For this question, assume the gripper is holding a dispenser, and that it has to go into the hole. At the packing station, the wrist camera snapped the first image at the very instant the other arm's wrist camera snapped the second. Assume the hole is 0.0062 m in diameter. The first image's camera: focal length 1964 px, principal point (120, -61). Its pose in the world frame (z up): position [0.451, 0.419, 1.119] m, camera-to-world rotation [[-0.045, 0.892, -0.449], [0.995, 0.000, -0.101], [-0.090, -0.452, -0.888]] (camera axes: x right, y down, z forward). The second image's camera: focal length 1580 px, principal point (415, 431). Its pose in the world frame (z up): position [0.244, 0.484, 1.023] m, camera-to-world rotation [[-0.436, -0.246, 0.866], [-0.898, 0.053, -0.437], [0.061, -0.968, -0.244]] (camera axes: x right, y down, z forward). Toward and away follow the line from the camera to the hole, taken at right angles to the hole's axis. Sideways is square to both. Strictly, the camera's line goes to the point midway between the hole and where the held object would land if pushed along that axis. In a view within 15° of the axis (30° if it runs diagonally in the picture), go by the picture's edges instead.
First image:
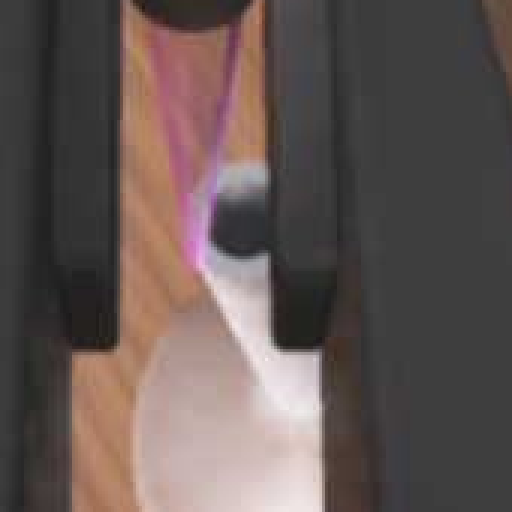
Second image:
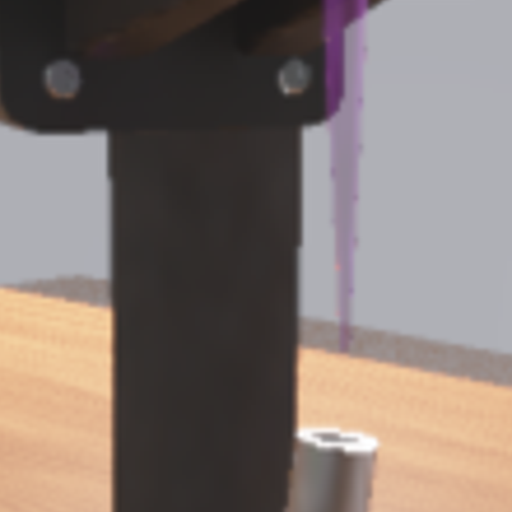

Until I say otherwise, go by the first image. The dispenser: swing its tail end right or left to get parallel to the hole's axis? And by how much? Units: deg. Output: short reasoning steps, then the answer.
Tip at (194, 262)
30 mm back along its center line: (193, 101)
If it were straight, that would be at (112, 111)
The difference has a component of 76.9 px right
At about 17.78 px/mm, that's 76.9 / 17.78 = 4.3 mm
Its tail end leans asin(4.3 / 30) = 8° that way, so its tip points left
=> 8° left

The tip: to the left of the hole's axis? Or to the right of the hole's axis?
left

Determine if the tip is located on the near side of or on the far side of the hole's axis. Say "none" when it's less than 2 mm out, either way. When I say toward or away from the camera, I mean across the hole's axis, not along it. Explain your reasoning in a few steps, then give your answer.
The first image: tip at (194, 262), hole at (244, 220)
The second image: tip at (345, 350), hole at (337, 439)
Let g be the gap along the axis, d the offset away from the first image's camera, and s the offset to the right in the first image
s ≈ -4.6 mm
In the first image it looks -1.3 mm out along the axis: 0.33 g + 0.94 d + 0.04 s = -1.3
In the second image it looks 10.4 mm out along the axis: 0.98 g - 0.12 d - 0.15 s = 10.4
Solving: g = 9.4 mm, d = -4.5 mm
=> near side
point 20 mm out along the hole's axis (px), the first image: (204, 128)
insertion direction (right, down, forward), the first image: [0.19, 0.43, 0.88]
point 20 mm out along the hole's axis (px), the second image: (361, 264)
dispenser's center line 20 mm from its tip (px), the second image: (345, 177)
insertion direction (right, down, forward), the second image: [-0.14, 0.97, 0.18]
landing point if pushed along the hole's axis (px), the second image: (334, 428)
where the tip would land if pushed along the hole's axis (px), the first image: (214, 298)

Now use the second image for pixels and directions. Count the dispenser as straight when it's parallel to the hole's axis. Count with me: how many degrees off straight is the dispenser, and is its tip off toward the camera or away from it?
5 degrees, away from the camera.

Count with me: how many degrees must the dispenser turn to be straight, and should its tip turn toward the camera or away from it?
5 degrees, toward the camera.
